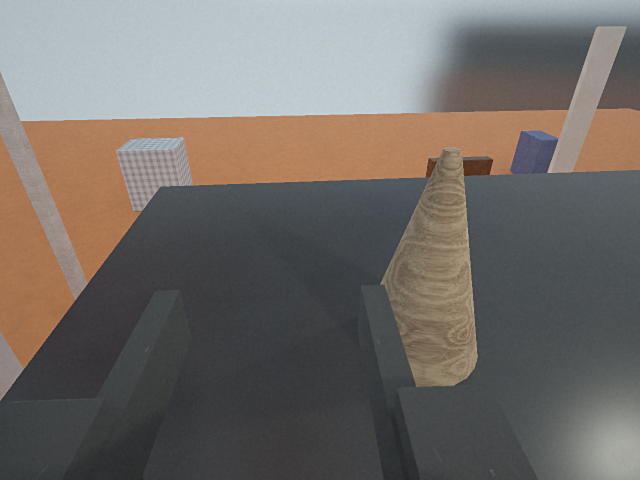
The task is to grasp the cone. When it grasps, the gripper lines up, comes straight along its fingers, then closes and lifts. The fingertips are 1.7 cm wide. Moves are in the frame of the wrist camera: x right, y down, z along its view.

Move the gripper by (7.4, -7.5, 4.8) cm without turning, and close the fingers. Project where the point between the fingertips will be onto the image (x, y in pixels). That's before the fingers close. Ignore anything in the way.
(466, 105)

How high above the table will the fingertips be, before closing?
13.7 cm

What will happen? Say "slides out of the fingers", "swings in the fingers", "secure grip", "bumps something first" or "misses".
misses

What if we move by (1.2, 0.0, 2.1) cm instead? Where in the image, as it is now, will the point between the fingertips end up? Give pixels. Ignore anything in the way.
(316, 296)

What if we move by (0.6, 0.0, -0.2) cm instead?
(292, 309)

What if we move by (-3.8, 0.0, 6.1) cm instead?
(205, 282)

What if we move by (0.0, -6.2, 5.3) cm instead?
(289, 140)
